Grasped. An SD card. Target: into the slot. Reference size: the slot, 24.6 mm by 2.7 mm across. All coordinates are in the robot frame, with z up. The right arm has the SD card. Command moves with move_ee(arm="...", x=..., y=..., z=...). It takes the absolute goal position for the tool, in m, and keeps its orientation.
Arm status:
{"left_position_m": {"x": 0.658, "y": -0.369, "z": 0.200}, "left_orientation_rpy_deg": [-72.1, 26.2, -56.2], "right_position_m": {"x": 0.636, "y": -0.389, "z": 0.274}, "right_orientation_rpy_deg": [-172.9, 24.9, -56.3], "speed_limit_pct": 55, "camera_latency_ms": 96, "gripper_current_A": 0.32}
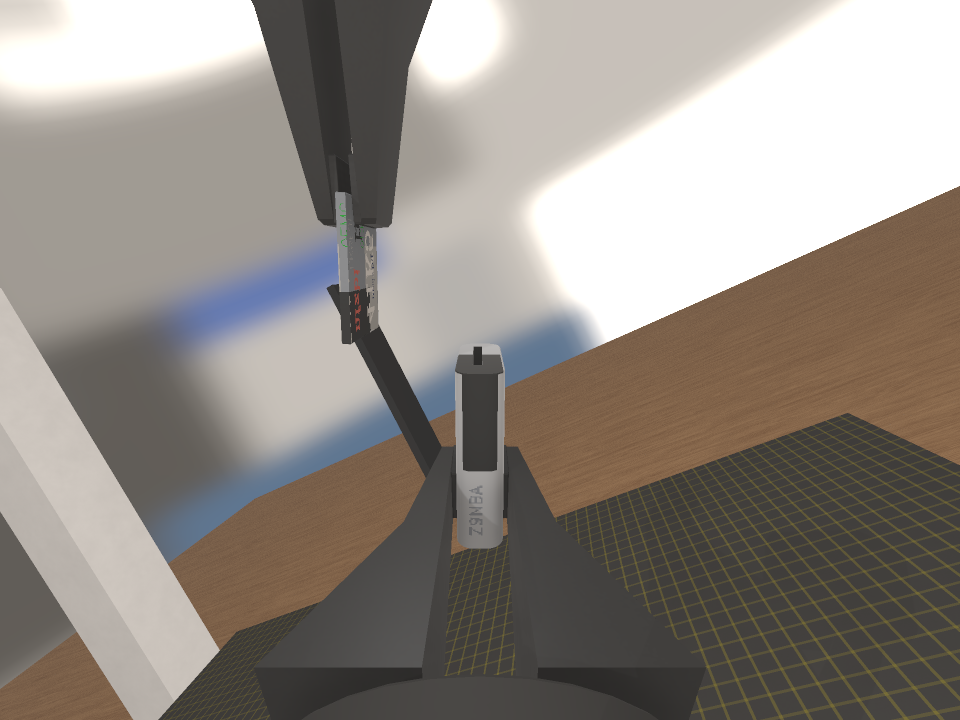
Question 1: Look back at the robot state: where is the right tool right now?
{"x": 0.636, "y": -0.389, "z": 0.274}

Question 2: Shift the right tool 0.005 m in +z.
move_ee(arm="right", x=0.636, y=-0.389, z=0.279)
